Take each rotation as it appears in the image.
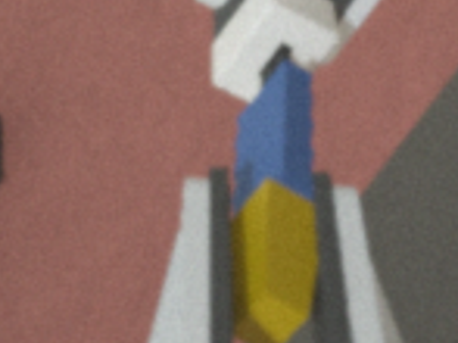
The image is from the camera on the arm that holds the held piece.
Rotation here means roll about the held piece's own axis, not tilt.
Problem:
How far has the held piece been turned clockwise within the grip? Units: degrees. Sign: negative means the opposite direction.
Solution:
29

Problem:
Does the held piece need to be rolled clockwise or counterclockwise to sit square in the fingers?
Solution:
counterclockwise
